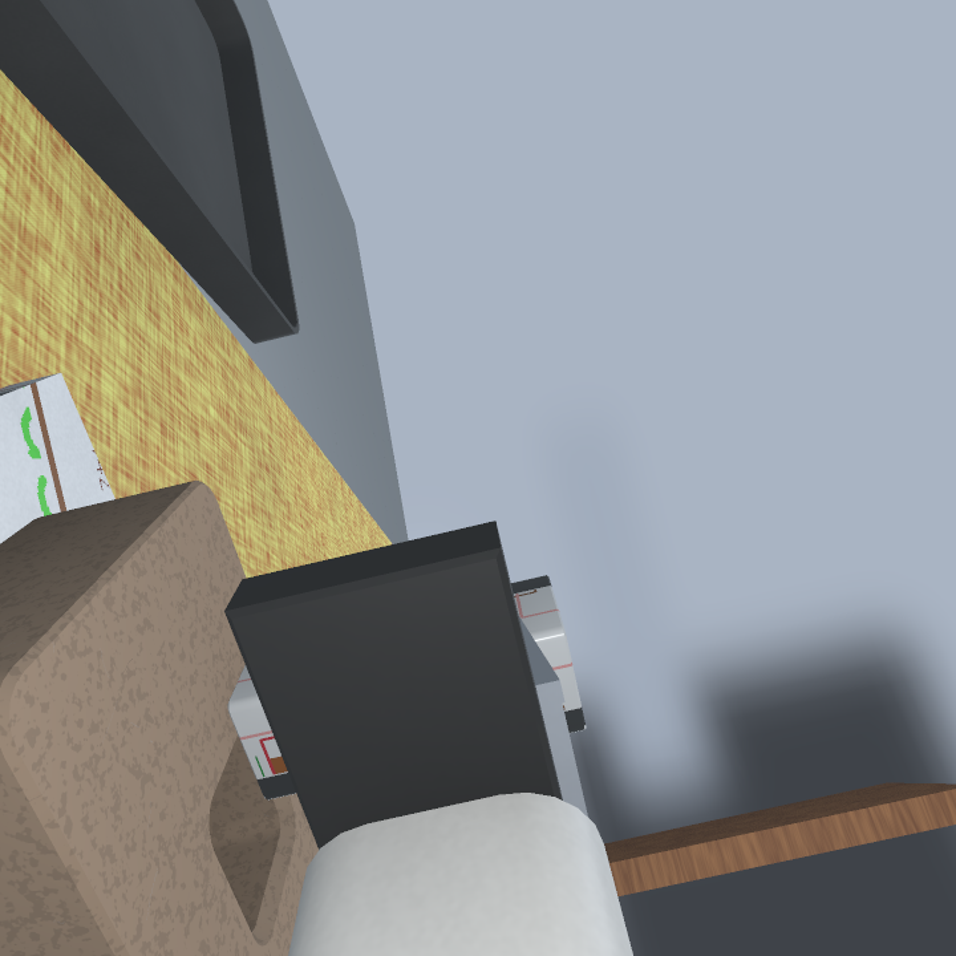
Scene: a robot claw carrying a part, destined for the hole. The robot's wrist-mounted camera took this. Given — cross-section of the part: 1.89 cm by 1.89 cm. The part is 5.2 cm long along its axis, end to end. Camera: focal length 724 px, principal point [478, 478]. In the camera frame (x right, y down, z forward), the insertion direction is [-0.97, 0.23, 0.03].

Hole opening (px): [257, 822]
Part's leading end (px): [260, 717]
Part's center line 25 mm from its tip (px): [407, 684]
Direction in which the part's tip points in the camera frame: [-0.97, 0.23, 0.03]
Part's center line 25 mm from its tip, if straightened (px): [407, 684]
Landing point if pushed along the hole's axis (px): [251, 719]

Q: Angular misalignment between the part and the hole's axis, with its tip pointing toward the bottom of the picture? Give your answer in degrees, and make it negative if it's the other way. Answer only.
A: 0

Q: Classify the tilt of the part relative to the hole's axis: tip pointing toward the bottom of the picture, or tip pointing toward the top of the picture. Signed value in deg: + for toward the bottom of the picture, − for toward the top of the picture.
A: 0

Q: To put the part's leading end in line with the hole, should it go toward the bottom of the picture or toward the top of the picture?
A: Down

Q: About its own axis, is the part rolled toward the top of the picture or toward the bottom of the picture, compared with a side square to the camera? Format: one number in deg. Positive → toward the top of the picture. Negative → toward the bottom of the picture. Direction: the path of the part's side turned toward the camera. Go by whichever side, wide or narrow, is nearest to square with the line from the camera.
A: -34

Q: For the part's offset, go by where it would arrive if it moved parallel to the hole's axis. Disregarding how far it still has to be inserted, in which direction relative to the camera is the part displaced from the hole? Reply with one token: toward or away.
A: away

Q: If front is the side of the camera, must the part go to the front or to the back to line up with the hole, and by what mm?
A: To the front, 2.0 mm.
